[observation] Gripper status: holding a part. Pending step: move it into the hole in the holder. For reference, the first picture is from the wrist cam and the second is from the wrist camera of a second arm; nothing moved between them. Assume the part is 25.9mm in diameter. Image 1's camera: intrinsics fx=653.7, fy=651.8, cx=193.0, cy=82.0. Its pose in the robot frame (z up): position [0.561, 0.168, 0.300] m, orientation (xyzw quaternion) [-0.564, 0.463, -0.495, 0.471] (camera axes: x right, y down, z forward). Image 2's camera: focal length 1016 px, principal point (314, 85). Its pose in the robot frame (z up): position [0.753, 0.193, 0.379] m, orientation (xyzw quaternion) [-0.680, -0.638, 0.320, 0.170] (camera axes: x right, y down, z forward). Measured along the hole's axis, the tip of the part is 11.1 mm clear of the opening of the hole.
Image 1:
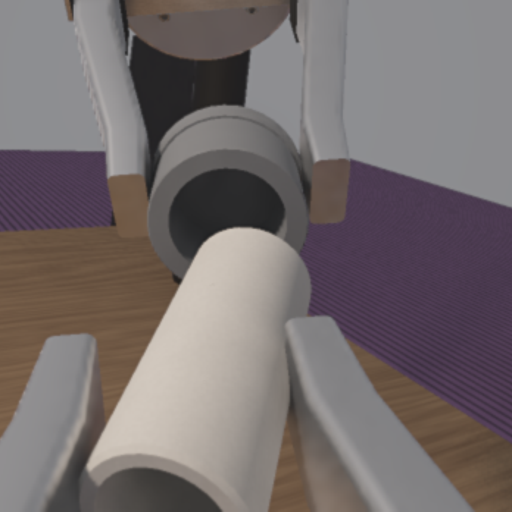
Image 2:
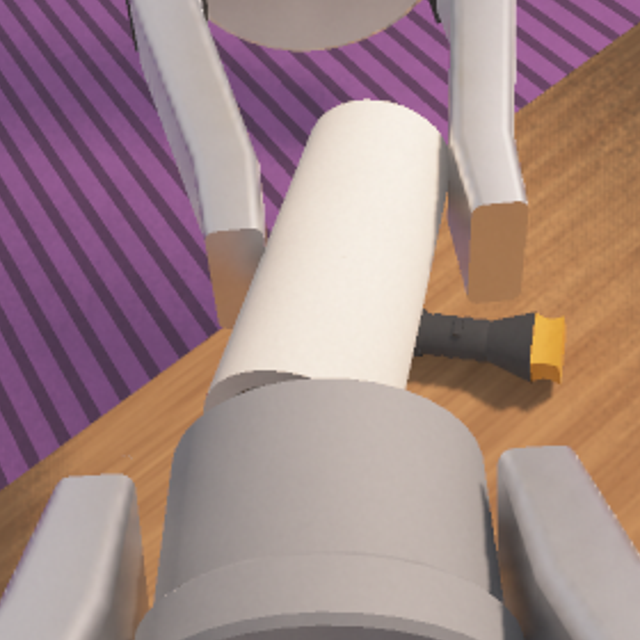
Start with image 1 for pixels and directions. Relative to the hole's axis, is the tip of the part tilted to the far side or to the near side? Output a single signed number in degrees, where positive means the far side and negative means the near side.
-0.6
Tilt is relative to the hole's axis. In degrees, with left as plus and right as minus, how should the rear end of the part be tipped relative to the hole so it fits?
-13.8°
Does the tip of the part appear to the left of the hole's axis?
No
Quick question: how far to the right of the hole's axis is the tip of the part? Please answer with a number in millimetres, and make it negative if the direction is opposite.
5
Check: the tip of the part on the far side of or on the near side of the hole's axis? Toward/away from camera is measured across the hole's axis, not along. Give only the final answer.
Far side
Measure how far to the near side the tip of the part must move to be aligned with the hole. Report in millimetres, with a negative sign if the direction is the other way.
8
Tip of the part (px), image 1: (250, 281)
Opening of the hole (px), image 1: (227, 223)
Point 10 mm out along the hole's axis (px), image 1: (227, 245)
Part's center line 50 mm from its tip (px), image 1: (182, 474)
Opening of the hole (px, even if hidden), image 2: (327, 473)
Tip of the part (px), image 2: (295, 434)
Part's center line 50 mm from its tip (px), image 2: (370, 187)
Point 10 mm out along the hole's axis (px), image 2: (327, 402)
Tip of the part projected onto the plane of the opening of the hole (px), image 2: (293, 512)
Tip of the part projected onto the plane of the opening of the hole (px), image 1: (248, 254)
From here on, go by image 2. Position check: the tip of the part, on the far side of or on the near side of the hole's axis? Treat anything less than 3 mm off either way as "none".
Far side
